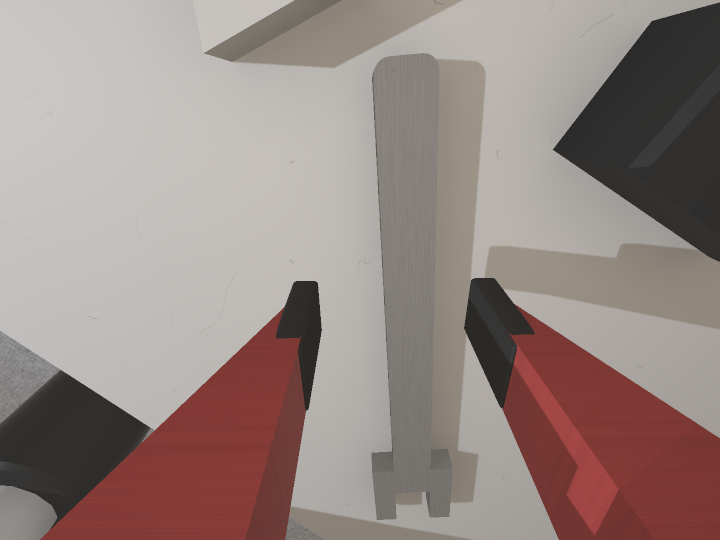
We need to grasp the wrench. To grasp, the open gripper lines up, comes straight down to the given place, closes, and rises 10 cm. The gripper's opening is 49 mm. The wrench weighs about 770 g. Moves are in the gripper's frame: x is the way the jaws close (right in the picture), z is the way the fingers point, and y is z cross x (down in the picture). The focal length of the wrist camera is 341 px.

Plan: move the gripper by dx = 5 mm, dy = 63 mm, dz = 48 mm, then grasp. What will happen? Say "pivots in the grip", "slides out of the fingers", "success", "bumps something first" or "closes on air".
success

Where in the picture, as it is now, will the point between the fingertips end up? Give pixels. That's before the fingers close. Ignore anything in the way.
(392, 356)
